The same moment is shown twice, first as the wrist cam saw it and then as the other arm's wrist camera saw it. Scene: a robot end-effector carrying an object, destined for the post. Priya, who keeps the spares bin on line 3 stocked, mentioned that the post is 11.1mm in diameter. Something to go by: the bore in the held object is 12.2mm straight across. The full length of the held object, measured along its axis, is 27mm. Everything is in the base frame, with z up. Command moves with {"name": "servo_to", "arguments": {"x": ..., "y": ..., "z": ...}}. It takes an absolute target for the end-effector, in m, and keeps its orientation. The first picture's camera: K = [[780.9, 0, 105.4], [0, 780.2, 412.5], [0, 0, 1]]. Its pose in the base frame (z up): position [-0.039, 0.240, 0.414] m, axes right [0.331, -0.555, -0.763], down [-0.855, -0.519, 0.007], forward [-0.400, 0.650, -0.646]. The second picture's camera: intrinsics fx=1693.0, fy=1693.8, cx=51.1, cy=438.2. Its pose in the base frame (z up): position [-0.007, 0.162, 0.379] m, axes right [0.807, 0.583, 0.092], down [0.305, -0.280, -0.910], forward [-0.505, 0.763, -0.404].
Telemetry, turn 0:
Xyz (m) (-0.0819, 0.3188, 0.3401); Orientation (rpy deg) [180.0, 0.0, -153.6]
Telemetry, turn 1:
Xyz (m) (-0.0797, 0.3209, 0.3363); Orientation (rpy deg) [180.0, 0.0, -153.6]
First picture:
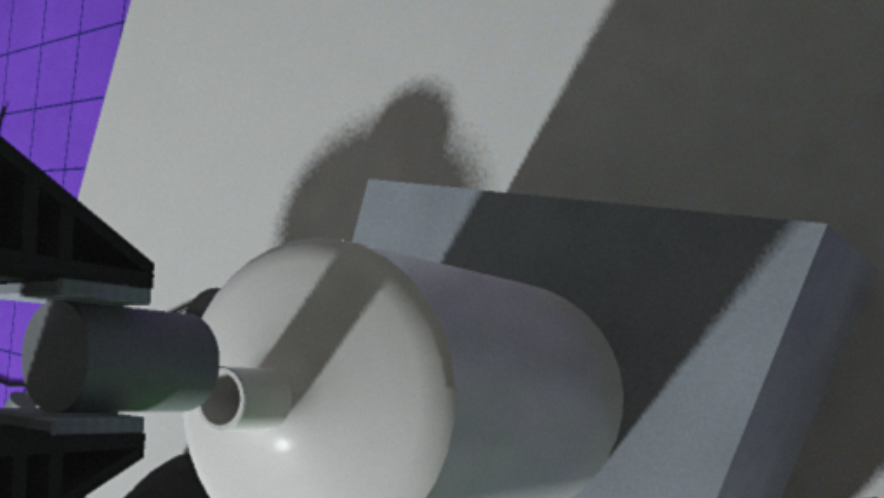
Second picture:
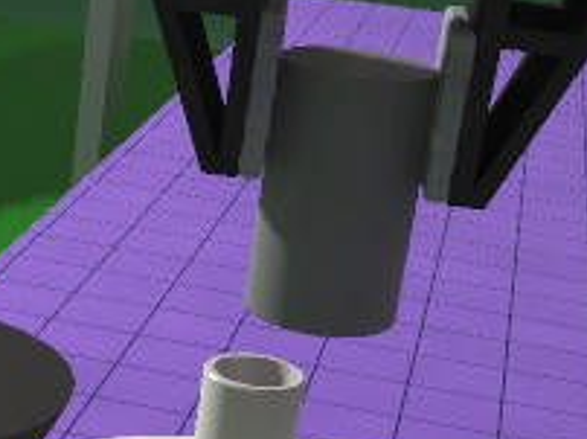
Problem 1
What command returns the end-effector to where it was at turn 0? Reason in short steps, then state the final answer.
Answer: Now at (-0.0797, 0.3209, 0.3363)
Move by (-0.0022, -0.0021, 0.0038)
x: -0.0797 - 0.0022 = -0.0819
y: 0.3209 - 0.0021 = 0.3188
z: 0.3363 + 0.0038 = 0.3401
Answer: {"name": "servo_to", "arguments": {"x": -0.0819, "y": 0.3188, "z": 0.3401}}
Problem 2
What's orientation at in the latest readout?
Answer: [180.0, 0.0, -153.6]
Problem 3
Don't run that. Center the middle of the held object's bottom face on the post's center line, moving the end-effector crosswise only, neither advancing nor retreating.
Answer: {"name": "servo_to", "arguments": {"x": -0.0840, "y": 0.3166, "z": 0.3363}}
